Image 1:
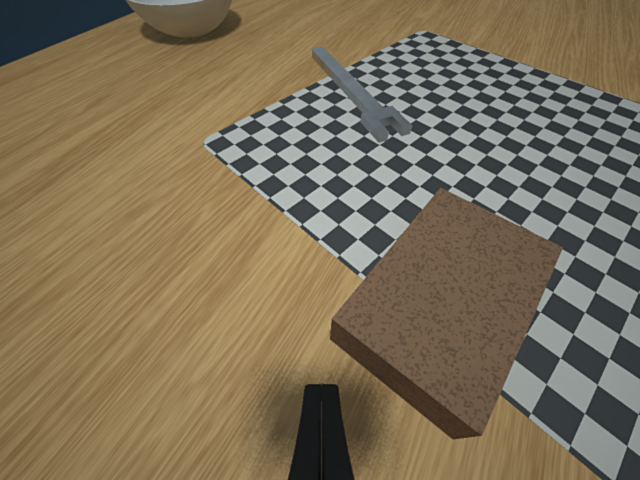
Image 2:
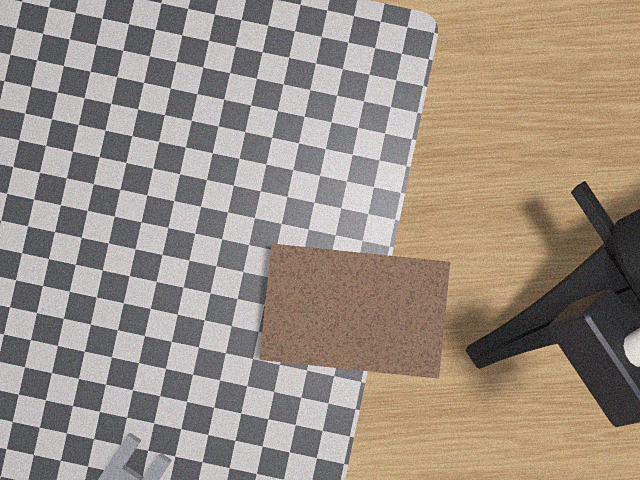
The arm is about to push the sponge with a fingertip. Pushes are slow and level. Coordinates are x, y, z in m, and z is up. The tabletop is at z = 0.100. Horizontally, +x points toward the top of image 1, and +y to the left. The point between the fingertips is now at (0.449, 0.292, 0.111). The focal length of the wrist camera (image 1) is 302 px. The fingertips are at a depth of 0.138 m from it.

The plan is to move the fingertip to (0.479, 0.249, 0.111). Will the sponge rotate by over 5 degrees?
No.
